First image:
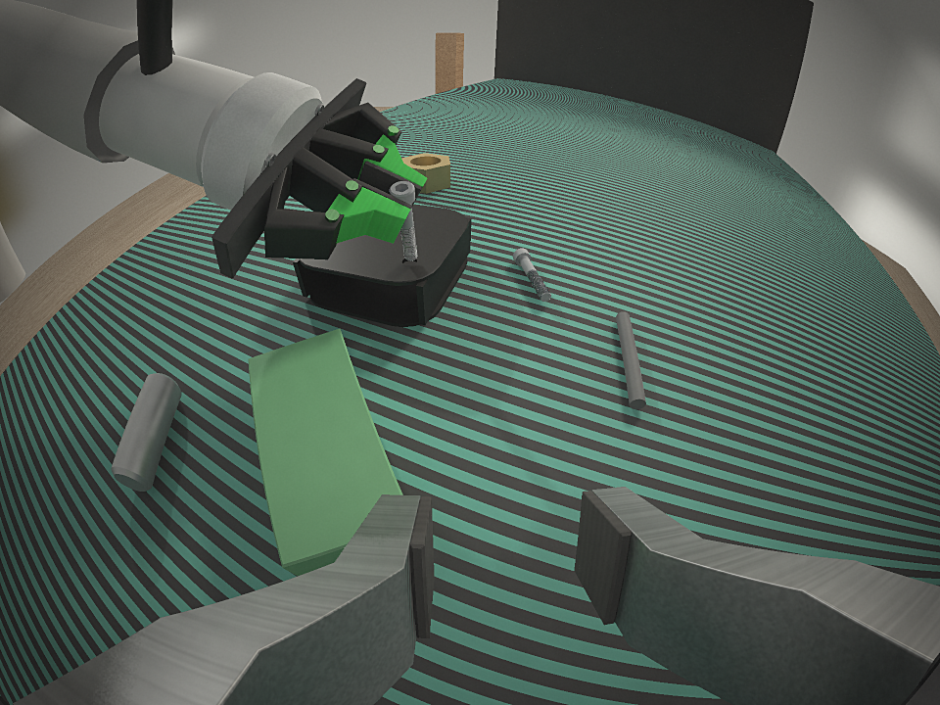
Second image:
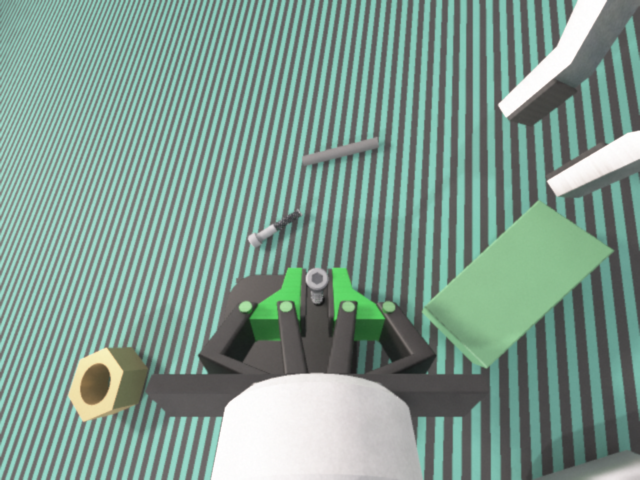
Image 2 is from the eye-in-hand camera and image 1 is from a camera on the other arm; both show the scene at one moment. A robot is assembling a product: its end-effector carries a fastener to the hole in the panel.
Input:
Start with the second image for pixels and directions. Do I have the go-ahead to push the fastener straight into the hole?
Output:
No. Tilt the fastener's rear end 10.6° toward the bottom of the picture and 13.1° to the far side, pivoting on its tip. Move the fastener 0.6 mm toward the bottom of the picture and 0.6 mm to the near side. Then push it straight in.
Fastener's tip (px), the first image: (411, 256)
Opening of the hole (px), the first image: (409, 261)
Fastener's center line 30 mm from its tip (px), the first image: (404, 206)
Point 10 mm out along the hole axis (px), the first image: (408, 242)
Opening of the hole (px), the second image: (319, 300)
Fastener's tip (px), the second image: (317, 298)
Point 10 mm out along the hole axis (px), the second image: (313, 297)
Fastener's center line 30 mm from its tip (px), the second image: (317, 284)
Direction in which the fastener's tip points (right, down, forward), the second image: [0.00, 0.37, 0.93]
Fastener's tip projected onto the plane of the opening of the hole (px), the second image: (318, 298)
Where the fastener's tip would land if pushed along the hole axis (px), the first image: (411, 261)
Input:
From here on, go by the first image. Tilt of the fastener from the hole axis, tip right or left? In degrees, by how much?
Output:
Right, 2.5°
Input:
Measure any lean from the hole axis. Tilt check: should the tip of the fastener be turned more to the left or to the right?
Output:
left
